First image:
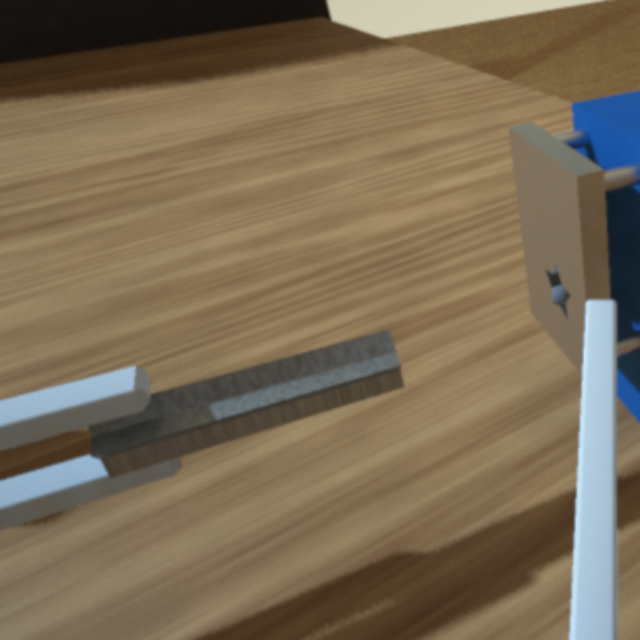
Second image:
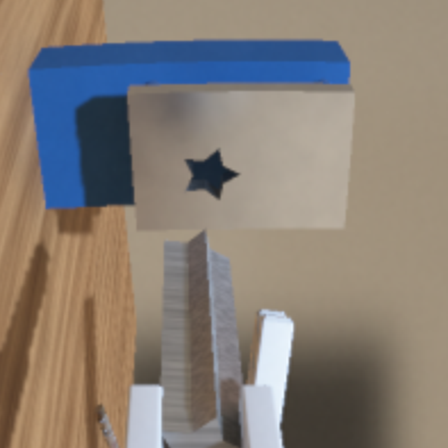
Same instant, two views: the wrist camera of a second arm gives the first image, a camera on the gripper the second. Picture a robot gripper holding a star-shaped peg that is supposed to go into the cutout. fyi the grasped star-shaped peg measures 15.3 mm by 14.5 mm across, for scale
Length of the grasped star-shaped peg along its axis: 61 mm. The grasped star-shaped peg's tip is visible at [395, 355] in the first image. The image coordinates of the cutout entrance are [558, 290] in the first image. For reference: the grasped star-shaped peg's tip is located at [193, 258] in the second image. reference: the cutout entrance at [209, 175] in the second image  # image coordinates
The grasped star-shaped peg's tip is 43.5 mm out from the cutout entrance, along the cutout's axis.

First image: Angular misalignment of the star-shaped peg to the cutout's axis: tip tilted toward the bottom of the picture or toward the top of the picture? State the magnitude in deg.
1° down
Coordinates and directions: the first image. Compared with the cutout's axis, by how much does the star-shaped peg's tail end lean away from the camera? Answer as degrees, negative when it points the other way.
0
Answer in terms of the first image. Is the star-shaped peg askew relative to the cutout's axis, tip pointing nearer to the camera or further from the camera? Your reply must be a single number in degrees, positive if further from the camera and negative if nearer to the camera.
0
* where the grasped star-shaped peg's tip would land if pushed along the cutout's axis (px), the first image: [559, 303]
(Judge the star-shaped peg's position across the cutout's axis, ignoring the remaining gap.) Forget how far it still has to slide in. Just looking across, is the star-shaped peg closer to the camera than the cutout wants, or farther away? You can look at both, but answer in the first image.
farther away
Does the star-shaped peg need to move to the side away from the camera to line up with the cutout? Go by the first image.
No
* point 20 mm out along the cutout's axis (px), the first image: [486, 312]
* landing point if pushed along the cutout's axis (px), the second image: [194, 174]
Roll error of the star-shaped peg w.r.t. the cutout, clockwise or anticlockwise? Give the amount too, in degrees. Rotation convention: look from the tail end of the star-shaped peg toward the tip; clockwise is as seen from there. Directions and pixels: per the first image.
2° clockwise
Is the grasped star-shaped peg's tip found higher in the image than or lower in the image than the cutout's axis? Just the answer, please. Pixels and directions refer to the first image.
lower
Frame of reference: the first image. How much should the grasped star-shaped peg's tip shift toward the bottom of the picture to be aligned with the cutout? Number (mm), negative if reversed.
-3
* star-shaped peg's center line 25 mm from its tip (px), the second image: [195, 323]
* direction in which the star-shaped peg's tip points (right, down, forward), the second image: [0.00, -0.62, 0.78]
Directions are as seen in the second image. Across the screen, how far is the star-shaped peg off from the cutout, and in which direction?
4 mm to the left
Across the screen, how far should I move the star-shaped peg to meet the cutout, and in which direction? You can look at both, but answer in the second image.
4 mm to the right
